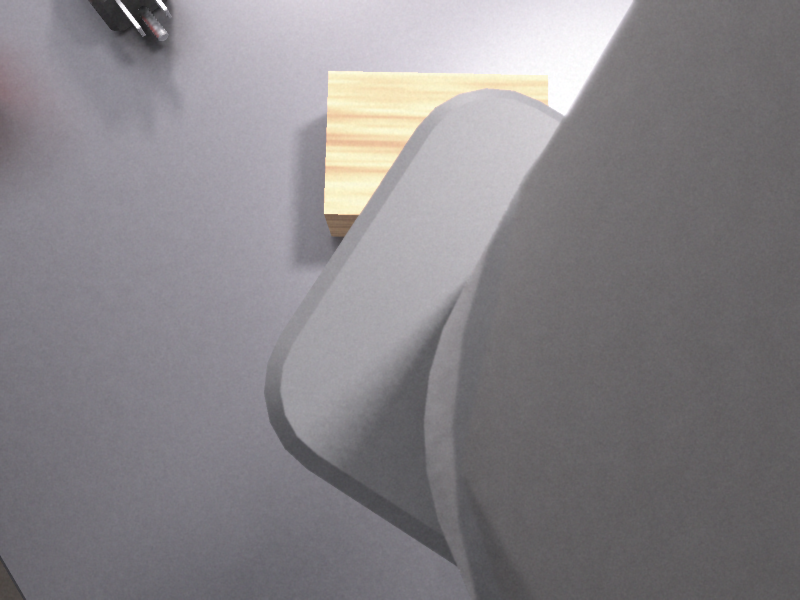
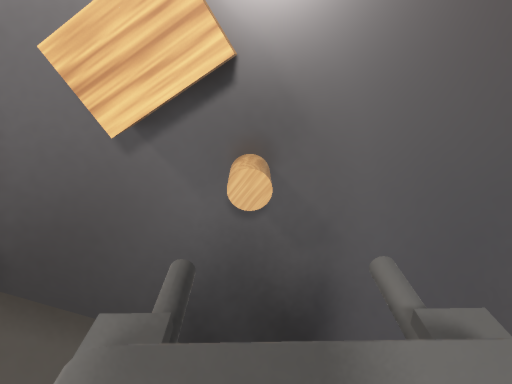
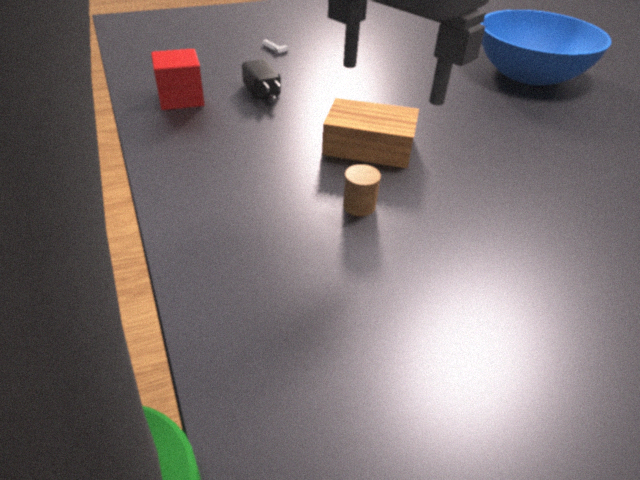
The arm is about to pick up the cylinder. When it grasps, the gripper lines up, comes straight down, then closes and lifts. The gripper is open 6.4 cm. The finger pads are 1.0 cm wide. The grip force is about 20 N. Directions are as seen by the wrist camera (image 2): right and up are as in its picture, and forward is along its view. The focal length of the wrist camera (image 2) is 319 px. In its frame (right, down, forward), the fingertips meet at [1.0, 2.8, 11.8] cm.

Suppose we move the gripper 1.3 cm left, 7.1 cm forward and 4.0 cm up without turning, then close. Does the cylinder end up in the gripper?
No.

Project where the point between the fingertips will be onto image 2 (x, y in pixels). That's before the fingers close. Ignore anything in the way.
[250, 171]

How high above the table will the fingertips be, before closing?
2.9 cm
